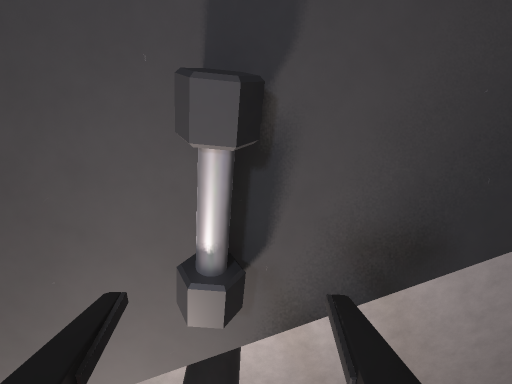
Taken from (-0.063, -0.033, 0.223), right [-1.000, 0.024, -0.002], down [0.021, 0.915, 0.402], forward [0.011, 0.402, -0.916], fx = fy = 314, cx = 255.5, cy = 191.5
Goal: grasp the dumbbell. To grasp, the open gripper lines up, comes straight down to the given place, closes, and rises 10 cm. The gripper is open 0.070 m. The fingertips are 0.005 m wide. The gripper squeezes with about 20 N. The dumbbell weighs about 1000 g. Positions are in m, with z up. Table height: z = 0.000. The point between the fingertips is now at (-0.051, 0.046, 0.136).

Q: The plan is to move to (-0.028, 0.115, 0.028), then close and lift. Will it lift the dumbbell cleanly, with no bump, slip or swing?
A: No

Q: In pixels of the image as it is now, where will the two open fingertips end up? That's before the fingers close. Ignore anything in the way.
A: (168, 267) and (261, 268)

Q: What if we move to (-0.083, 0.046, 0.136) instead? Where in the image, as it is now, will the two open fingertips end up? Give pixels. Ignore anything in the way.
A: (217, 295) and (415, 297)

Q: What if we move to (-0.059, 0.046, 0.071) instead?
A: (186, 212) and (315, 213)

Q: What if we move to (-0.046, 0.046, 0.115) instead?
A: (135, 261) and (304, 263)

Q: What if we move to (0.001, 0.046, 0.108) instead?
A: (33, 253) and (194, 255)
